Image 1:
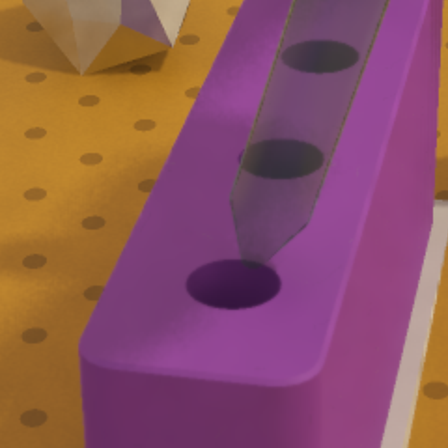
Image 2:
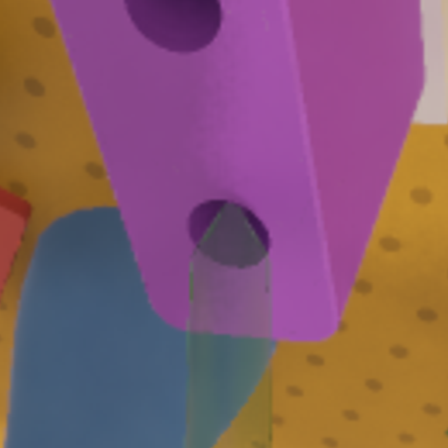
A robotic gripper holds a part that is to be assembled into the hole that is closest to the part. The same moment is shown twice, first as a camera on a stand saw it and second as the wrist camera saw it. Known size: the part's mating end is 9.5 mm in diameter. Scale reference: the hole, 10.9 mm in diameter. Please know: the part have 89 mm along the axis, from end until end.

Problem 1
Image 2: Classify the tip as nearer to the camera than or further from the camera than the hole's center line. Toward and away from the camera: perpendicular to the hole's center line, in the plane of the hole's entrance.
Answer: nearer
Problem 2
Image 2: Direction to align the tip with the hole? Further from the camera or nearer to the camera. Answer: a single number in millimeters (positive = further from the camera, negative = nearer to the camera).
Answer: +4.3
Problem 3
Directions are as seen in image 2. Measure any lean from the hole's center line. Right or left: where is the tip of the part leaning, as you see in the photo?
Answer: left
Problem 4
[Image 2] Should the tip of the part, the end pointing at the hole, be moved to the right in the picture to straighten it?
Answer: Yes
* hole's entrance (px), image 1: (233, 283)
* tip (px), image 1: (251, 262)
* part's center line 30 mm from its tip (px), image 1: (323, 51)
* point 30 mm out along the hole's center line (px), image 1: (229, 43)
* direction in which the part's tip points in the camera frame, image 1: [-0.19, 0.74, 0.65]
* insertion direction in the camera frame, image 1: [0.06, 0.85, 0.52]
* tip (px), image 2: (230, 211)
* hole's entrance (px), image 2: (228, 234)
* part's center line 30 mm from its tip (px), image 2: (228, 410)
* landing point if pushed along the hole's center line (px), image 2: (231, 208)
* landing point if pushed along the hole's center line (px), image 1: (251, 266)
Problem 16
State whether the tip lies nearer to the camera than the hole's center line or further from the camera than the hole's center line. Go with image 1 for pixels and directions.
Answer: further
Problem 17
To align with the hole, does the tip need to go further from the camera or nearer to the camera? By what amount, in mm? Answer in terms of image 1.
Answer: nearer, 3.8 mm
